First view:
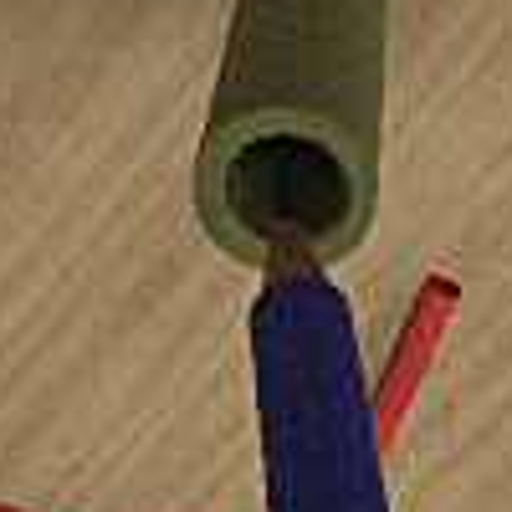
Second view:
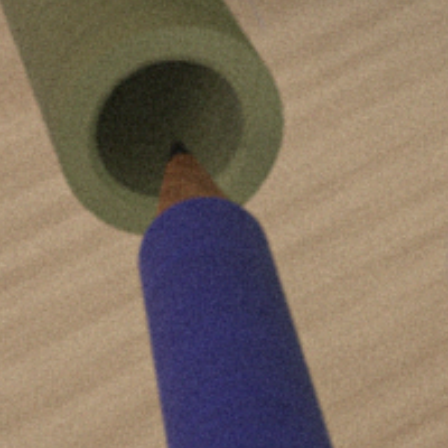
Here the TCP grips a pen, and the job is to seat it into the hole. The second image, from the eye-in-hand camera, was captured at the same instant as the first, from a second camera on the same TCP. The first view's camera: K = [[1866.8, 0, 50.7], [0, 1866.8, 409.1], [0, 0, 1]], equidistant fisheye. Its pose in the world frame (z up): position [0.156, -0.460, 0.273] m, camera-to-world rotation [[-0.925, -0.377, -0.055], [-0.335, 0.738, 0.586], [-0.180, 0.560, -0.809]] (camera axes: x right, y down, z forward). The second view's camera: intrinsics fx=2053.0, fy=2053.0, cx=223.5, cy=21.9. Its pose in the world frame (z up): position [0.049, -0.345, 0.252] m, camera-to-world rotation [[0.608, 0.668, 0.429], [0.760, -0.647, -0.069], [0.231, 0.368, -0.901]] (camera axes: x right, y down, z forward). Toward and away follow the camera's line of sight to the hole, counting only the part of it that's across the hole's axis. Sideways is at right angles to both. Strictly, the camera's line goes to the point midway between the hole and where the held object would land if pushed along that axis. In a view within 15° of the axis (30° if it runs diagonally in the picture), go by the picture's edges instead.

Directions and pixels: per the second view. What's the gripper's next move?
Tilt the pen's tail end 4.8° right and 7.1° away from the camera, pivoting on its leading end. Then slide it straight in.
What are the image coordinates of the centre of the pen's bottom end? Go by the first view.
(282, 201)
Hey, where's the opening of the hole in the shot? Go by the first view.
(284, 192)
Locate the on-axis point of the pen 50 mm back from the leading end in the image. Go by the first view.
(323, 479)
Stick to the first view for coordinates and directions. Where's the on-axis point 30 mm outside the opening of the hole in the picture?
(260, 337)
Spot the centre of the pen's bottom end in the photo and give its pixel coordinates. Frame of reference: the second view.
(177, 145)
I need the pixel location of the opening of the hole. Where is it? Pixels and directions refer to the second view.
(172, 133)
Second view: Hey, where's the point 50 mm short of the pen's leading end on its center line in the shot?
(242, 422)
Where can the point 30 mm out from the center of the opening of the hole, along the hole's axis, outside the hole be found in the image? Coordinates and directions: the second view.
(254, 299)
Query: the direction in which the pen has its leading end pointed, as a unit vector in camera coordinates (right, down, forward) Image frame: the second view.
[-0.11, -0.30, 0.95]
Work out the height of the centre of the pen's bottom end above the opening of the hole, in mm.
2.3 mm
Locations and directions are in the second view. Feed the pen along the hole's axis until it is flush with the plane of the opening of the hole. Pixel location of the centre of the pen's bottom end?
(172, 134)
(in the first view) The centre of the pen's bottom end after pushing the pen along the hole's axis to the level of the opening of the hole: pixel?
(283, 192)
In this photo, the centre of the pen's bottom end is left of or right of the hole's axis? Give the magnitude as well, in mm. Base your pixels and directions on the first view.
0.0 mm
